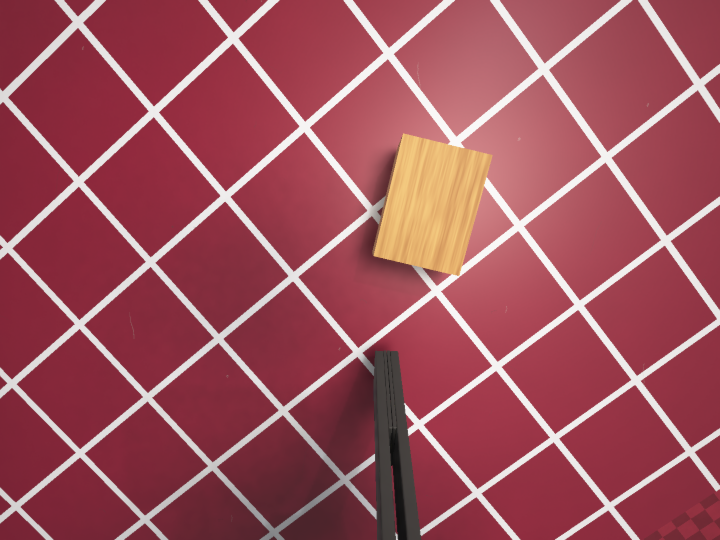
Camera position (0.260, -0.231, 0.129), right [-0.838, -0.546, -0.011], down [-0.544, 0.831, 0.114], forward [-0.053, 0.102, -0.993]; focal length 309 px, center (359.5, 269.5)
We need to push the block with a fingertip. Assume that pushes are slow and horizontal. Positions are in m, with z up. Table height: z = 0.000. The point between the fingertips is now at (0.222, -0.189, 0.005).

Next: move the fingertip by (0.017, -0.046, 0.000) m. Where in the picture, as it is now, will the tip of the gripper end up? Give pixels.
(413, 253)

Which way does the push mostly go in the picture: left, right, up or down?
up

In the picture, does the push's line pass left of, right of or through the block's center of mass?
Through it

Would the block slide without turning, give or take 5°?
Yes

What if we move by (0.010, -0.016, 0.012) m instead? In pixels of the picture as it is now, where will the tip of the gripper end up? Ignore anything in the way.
(389, 334)

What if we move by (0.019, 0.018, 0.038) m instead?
(307, 436)
